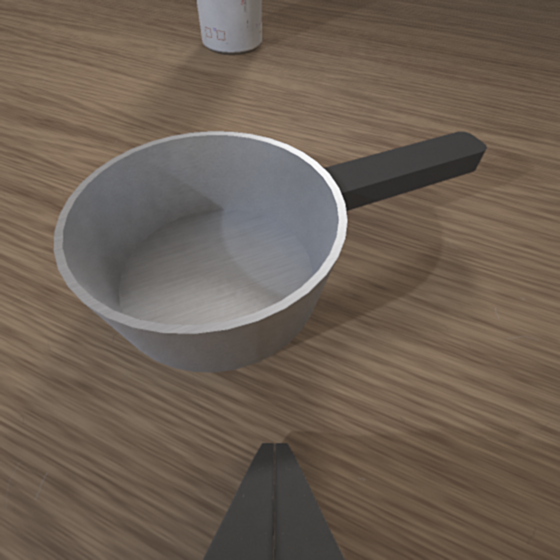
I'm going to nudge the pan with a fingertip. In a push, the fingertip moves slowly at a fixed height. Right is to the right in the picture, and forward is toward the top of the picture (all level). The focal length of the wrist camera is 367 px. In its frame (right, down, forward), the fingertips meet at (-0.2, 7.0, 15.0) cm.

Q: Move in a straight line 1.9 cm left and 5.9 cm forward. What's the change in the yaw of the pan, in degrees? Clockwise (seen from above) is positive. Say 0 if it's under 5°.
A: 0

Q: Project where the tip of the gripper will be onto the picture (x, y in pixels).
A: (238, 325)

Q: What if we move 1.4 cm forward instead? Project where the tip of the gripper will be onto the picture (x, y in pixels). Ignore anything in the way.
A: (275, 415)
